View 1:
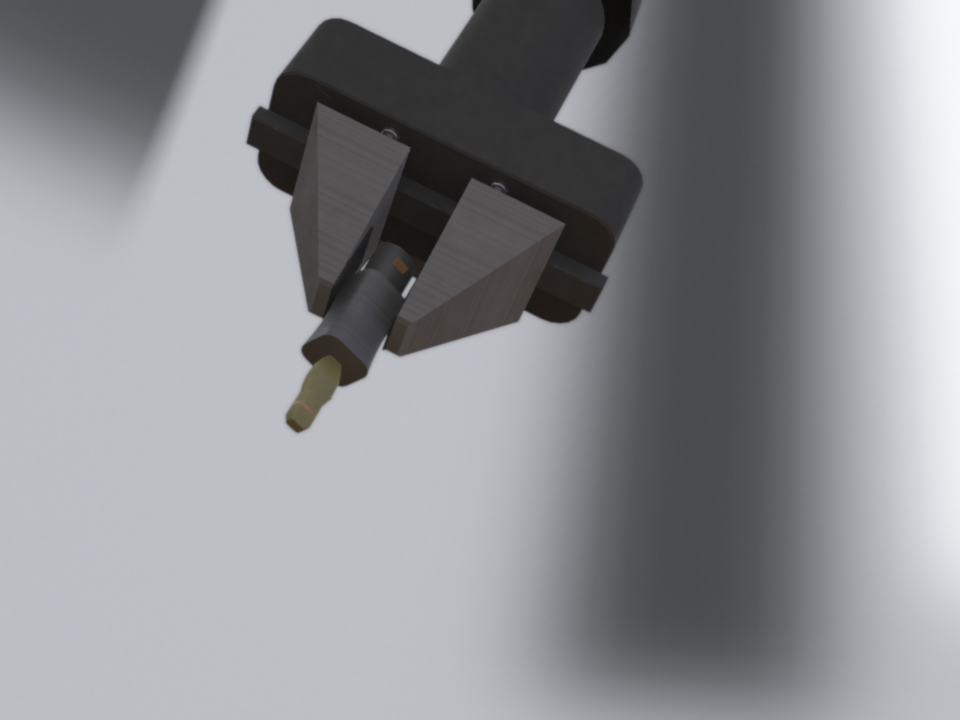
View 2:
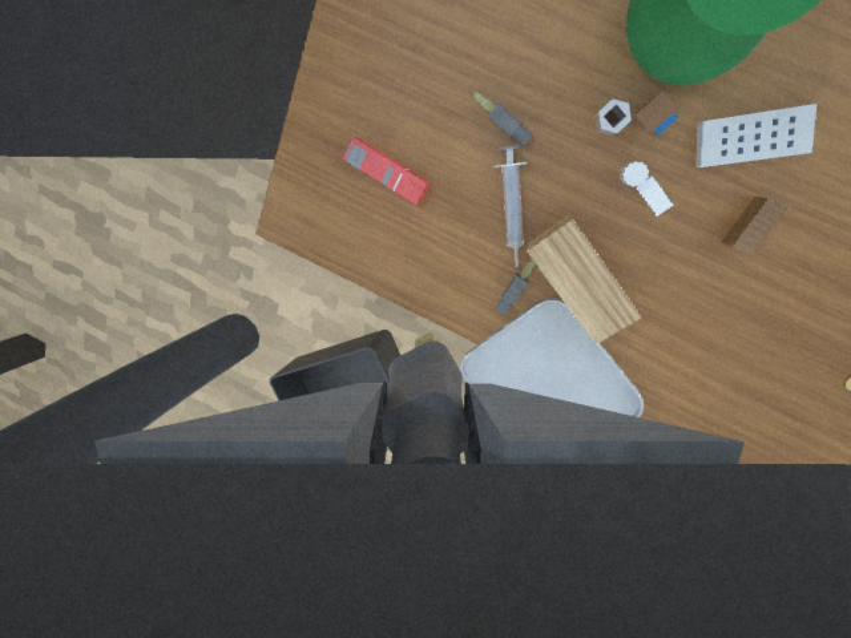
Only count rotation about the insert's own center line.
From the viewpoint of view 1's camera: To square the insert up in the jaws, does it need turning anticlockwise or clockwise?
Anticlockwise
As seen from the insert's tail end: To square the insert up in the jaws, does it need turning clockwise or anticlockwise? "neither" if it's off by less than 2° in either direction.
Clockwise
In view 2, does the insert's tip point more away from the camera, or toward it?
Away
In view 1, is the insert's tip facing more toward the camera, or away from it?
Toward
